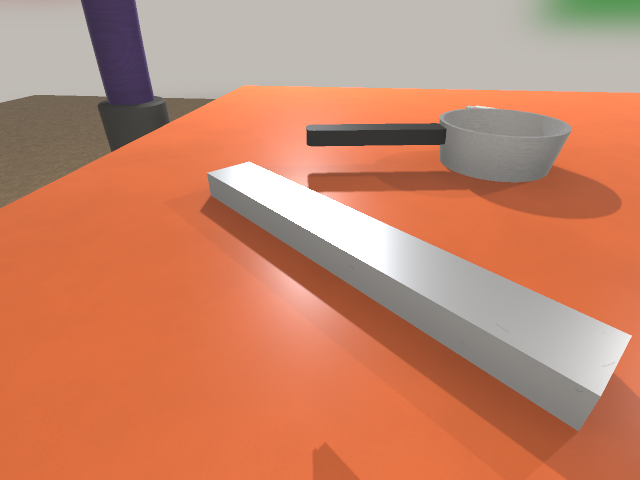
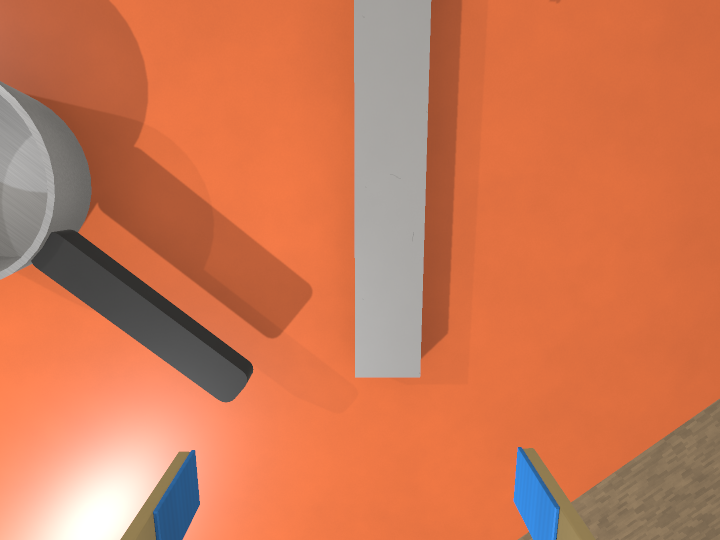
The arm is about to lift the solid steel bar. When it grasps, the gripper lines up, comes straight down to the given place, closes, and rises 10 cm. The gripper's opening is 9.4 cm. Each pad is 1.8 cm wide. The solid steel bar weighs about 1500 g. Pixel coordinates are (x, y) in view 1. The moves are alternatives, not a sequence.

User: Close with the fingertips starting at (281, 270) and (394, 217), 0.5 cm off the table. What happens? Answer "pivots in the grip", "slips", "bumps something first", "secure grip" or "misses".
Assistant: secure grip

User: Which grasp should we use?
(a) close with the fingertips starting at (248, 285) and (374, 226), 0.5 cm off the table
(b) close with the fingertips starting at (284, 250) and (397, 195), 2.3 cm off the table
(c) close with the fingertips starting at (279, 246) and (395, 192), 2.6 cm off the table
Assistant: (a)
